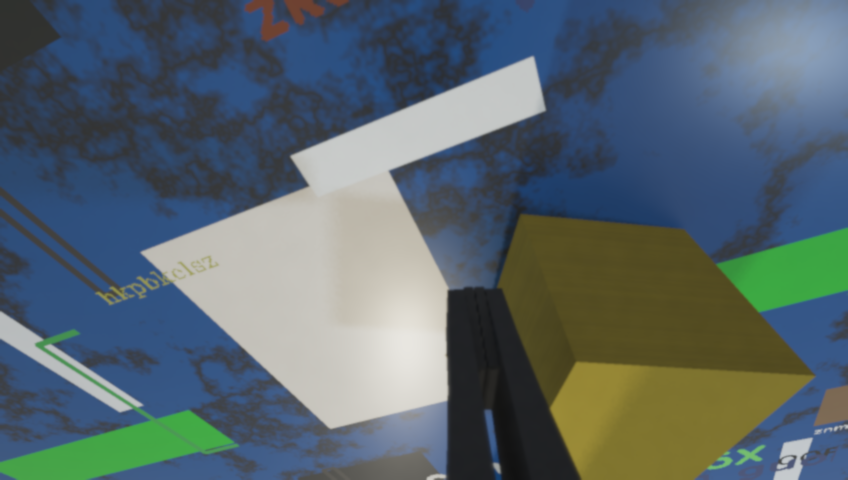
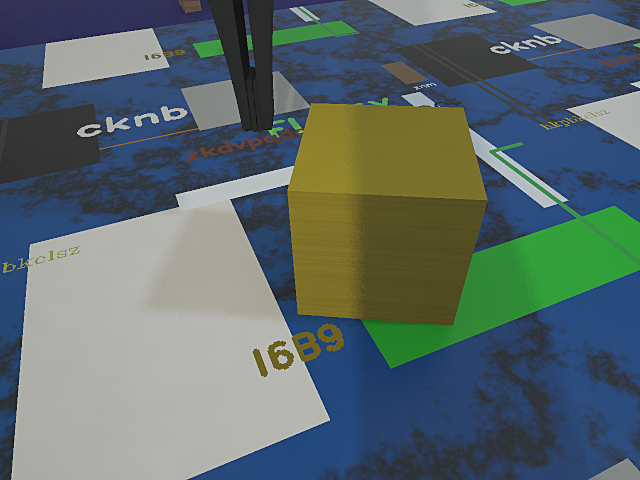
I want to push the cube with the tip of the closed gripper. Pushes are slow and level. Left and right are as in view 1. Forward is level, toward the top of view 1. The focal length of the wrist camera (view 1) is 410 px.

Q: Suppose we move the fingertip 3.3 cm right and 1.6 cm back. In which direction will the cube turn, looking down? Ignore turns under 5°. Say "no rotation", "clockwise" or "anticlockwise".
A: clockwise
